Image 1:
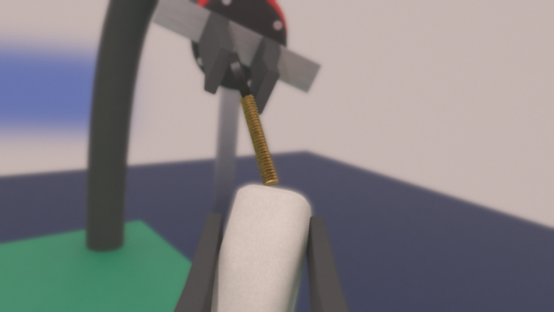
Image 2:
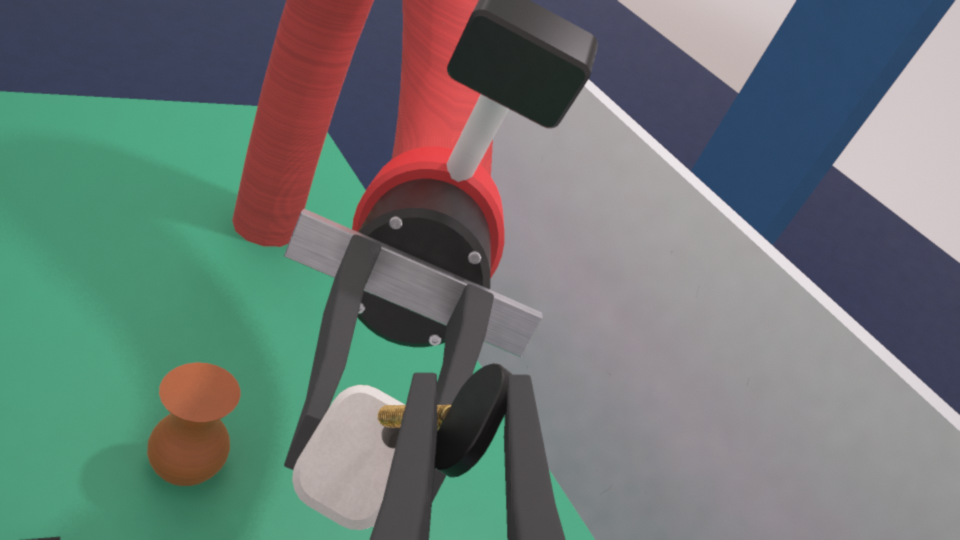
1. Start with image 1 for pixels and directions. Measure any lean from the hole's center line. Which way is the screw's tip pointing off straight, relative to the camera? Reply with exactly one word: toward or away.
away

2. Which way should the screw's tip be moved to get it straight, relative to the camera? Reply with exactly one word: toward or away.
toward

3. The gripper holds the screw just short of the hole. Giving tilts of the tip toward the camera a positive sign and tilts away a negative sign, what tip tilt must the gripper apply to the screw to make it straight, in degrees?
+2°

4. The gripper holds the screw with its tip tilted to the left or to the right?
The tip is tilted to the right.

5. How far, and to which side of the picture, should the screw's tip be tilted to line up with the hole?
29° to the left

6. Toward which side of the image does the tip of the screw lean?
Right

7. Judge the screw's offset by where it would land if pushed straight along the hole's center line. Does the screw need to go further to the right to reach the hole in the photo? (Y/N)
N

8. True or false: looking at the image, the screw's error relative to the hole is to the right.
True

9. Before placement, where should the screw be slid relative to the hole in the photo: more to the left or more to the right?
It should be slid more to the left.

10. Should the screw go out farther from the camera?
Yes
